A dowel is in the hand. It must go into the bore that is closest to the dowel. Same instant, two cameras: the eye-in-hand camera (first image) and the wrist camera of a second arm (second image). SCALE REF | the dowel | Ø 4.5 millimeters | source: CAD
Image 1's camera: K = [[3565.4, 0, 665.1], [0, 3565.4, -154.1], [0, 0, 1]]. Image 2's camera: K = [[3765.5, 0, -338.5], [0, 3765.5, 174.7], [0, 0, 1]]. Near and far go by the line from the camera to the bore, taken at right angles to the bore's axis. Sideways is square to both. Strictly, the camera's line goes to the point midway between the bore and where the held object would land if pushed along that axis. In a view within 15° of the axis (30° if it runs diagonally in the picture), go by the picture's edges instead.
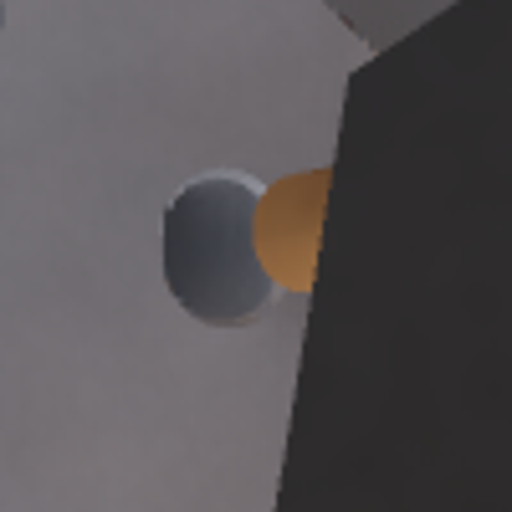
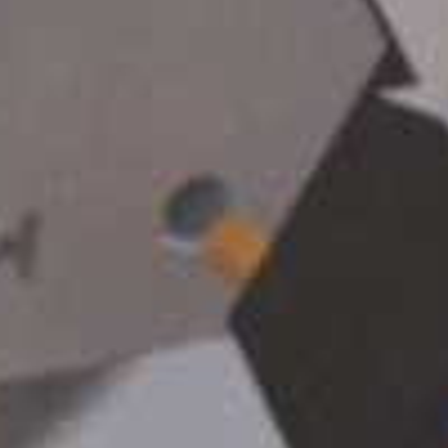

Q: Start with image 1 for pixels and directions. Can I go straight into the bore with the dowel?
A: Yes. It's lined up and straight, so guide it straight in.
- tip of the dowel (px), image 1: (301, 233)
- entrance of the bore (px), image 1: (226, 247)
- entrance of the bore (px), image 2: (198, 213)
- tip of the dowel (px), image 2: (231, 241)
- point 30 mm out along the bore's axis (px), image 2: (412, 392)
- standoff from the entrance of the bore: 4.9 mm
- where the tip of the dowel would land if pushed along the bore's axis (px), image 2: (198, 214)
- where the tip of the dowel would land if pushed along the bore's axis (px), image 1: (227, 246)
